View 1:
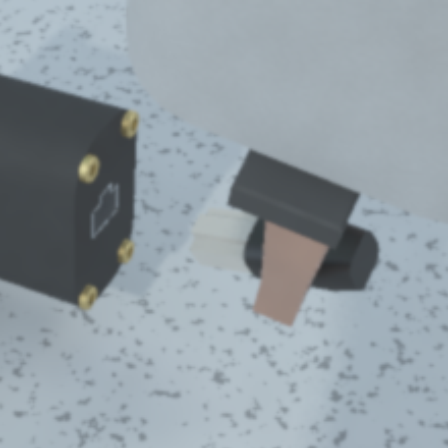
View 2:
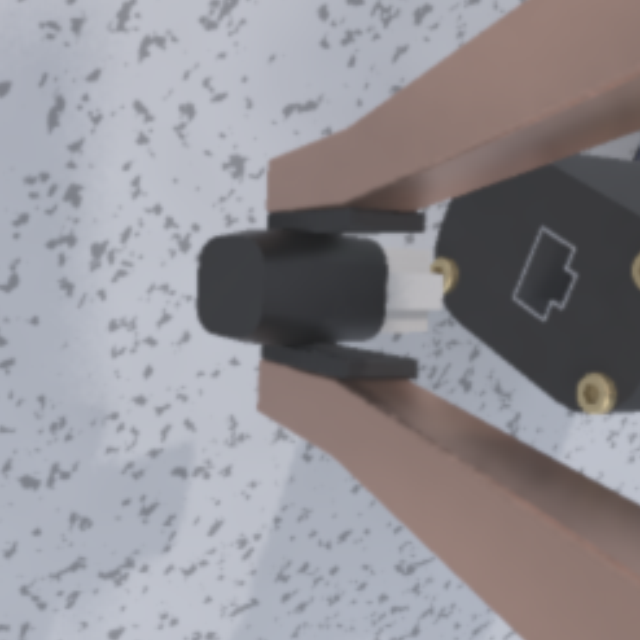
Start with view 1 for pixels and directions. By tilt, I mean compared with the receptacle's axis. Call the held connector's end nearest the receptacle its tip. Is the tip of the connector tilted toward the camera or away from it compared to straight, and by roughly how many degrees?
Away from the camera, 16°
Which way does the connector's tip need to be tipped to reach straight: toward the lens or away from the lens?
Toward the lens, by 16°.
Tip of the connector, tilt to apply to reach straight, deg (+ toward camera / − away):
16°
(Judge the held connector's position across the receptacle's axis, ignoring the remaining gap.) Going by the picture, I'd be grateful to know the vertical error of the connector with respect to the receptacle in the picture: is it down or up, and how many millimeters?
Up, 1.2 mm
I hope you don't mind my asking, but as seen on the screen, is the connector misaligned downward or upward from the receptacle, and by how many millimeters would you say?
Upward, 1.2 mm
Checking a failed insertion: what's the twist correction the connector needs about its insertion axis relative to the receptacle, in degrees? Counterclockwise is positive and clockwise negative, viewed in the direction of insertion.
-26°
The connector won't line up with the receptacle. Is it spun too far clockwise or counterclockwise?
It's spun 26° too far counterclockwise.
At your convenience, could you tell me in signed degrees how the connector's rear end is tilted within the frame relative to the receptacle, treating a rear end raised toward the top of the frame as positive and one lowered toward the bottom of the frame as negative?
+7°
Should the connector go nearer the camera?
Yes
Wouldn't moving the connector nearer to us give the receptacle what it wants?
Yes
